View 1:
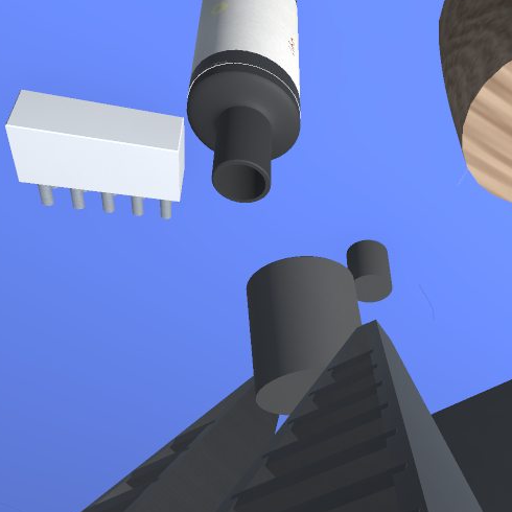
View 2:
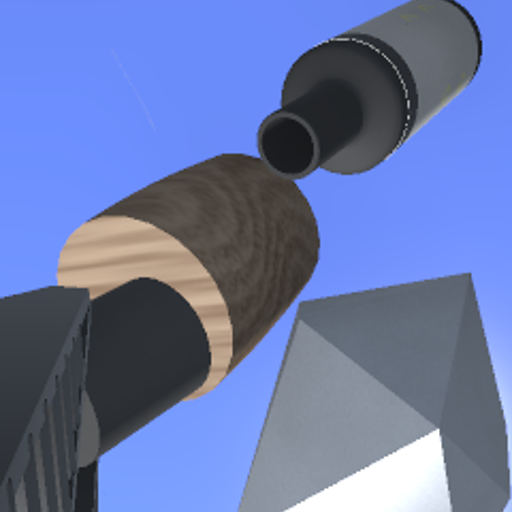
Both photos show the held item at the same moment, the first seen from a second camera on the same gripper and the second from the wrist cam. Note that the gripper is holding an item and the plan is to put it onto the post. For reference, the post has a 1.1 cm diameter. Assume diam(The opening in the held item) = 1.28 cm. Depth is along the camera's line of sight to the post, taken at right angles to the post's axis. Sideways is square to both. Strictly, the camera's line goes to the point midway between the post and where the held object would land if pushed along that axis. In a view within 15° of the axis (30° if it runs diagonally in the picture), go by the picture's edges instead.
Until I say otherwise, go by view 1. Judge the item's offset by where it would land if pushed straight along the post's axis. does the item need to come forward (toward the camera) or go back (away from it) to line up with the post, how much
back, 10.3 mm
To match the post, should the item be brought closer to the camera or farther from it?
Farther
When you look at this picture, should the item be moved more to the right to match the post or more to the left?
left
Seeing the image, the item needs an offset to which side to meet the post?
The left
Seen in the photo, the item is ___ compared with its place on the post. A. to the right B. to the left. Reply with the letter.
A
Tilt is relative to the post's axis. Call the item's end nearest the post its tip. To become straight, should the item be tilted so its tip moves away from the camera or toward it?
It should be tilted so its tip moves away from the camera.
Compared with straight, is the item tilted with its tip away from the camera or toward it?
It's tilted with its tip toward the camera.
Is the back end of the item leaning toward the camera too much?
No
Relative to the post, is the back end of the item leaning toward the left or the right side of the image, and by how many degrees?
Toward the right side, 5 degrees
